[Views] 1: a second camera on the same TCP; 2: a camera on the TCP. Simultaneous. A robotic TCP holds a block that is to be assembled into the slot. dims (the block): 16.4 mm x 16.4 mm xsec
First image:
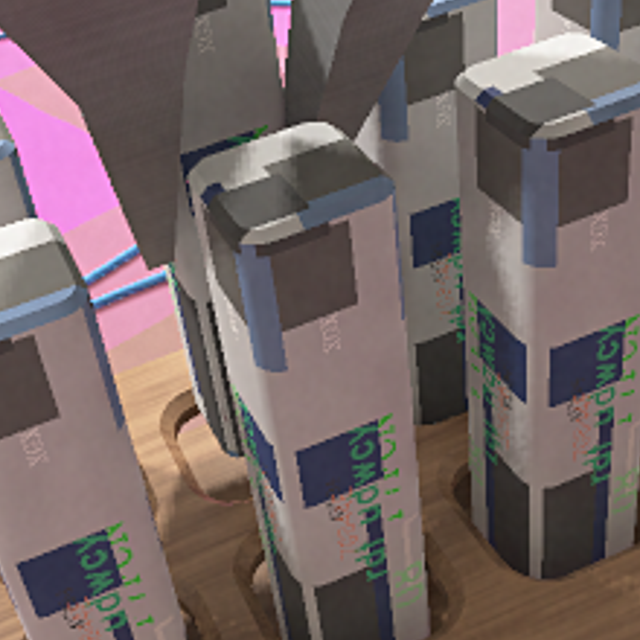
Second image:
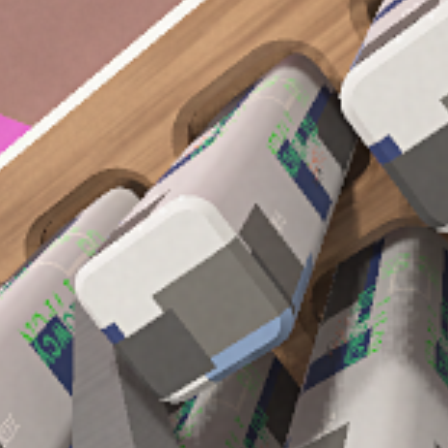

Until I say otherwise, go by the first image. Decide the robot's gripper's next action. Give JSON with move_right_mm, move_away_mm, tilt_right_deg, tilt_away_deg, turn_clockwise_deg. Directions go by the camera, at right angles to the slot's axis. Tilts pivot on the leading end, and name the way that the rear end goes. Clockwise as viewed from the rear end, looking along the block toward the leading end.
{"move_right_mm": -1.7, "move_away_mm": -1.6, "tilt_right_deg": 0, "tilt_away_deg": 0, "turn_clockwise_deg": 0}
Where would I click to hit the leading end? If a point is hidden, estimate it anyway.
(261, 411)
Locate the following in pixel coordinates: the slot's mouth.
(253, 427)
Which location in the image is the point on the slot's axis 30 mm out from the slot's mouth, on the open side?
(221, 266)
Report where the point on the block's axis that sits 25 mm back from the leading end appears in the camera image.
(236, 278)
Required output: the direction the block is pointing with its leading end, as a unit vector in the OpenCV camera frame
[0.18, 0.80, 0.57]
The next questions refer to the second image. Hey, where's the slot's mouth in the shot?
(115, 262)
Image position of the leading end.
(118, 252)
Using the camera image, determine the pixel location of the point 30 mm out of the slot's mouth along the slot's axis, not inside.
(52, 338)
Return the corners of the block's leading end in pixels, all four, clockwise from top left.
(54, 240), (124, 187), (184, 264), (111, 314)
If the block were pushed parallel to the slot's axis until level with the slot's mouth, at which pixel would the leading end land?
(120, 249)
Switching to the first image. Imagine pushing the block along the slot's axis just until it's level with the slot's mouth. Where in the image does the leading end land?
(262, 417)
